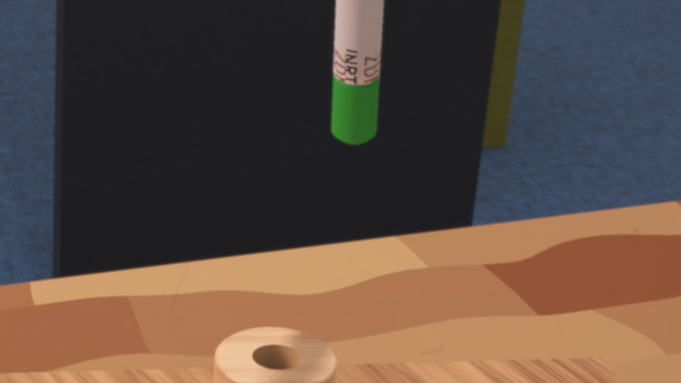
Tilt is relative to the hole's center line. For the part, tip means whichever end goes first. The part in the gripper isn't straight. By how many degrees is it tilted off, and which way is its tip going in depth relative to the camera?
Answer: 12°, tip away from the camera

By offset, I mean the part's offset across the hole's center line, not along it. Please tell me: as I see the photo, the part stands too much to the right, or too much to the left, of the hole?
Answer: Too much to the right

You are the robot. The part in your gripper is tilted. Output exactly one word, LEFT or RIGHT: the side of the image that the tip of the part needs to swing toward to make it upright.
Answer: LEFT

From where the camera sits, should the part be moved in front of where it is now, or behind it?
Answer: in front

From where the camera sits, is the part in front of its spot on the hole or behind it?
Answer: behind

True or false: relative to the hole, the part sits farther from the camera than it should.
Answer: True
